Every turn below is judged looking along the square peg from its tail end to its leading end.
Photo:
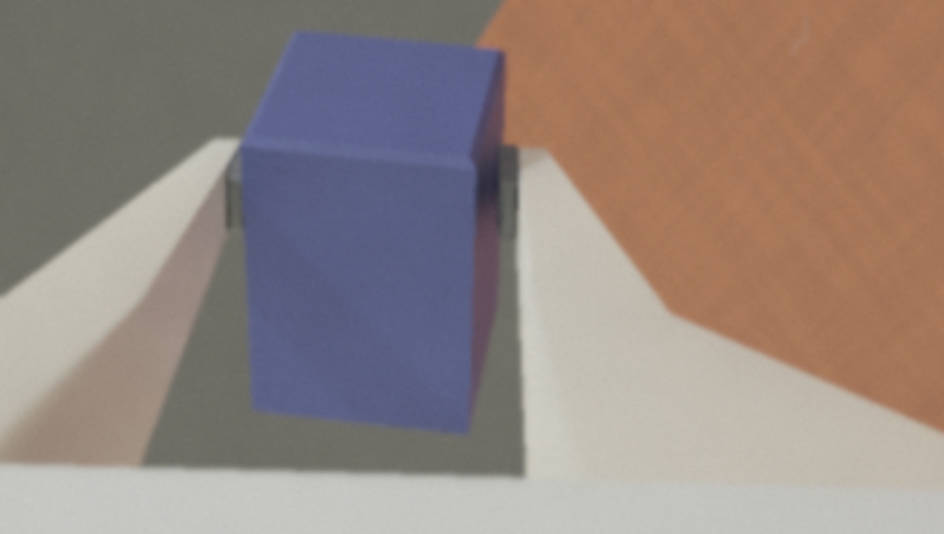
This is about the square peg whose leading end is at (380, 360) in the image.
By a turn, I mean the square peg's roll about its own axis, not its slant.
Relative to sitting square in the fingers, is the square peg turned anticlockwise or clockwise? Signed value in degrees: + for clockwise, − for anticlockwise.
+7.5
